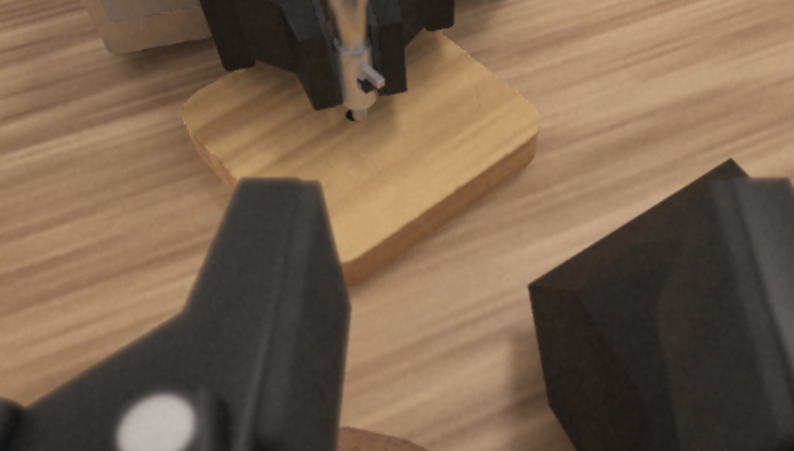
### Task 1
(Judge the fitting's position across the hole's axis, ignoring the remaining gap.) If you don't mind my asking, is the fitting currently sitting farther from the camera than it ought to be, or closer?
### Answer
closer
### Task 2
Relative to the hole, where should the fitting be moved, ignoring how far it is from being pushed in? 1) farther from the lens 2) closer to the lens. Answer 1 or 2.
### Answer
1
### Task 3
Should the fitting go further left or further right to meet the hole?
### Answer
left
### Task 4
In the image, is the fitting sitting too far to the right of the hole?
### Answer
Yes
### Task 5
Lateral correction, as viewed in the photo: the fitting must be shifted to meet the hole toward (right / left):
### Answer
Left
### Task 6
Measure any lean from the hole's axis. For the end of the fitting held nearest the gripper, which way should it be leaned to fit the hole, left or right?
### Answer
left
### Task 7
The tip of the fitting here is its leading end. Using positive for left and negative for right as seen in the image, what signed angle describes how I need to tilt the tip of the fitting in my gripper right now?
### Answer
-2°
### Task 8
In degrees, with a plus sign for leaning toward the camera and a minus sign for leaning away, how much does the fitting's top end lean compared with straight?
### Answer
-2°
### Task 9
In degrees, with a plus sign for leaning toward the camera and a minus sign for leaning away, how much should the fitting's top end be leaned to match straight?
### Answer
+2°
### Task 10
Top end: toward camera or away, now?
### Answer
away
